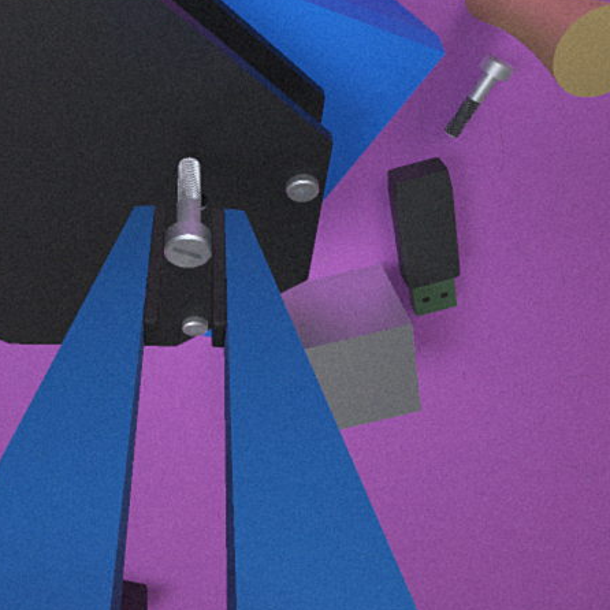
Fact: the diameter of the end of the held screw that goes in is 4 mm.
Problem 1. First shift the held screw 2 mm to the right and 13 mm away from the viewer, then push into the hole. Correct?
No. Tilt the held screw's back end 5° away from the viewer, pivoting on its tip. Then make that move, and guide it straight in.
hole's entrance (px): [196, 201]
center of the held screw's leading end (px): [189, 165]
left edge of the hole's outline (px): [184, 201]
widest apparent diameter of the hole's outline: 23 px
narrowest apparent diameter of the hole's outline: 15 px
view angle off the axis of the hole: 49°
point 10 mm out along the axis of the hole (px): [195, 242]
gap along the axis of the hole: 2 mm
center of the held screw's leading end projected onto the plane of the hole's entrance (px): [189, 156]
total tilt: 5°
